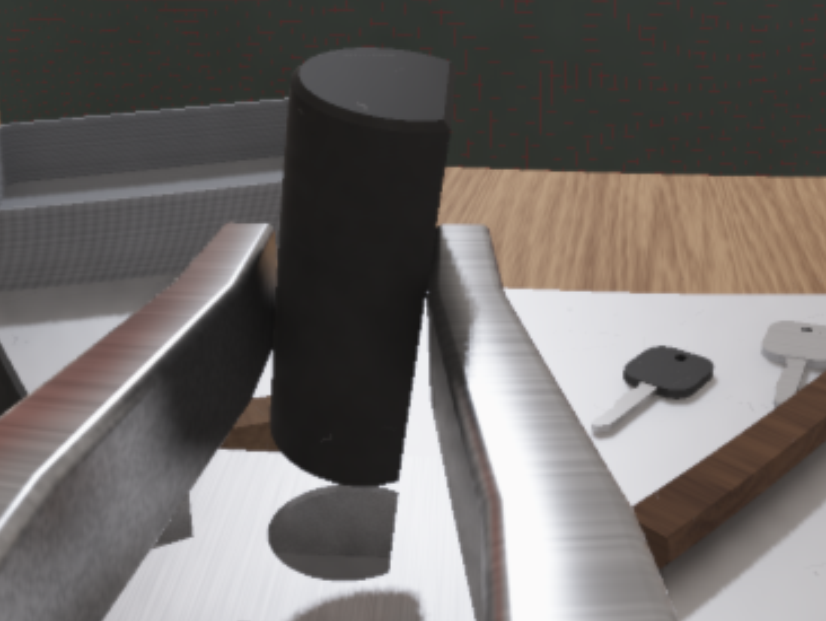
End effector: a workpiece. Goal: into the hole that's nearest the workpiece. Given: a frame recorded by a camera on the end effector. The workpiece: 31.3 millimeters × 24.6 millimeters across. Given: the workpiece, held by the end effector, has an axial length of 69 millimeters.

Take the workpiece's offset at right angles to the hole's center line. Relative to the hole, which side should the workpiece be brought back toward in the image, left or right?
Left

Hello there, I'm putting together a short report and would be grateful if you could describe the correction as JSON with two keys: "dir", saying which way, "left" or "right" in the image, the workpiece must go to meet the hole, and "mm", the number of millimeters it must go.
{"dir": "left", "mm": 3.0}

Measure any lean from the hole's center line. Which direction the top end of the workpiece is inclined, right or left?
It is inclined to the right.

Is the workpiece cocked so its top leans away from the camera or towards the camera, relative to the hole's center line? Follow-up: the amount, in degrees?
towards, 9°

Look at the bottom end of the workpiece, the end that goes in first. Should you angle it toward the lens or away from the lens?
toward

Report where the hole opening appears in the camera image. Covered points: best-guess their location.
(348, 529)

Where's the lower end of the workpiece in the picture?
(355, 431)

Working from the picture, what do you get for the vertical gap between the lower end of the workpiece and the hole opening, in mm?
23.4 mm

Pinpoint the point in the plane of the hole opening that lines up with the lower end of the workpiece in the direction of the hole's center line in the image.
(363, 529)

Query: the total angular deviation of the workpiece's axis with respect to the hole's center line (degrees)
12°
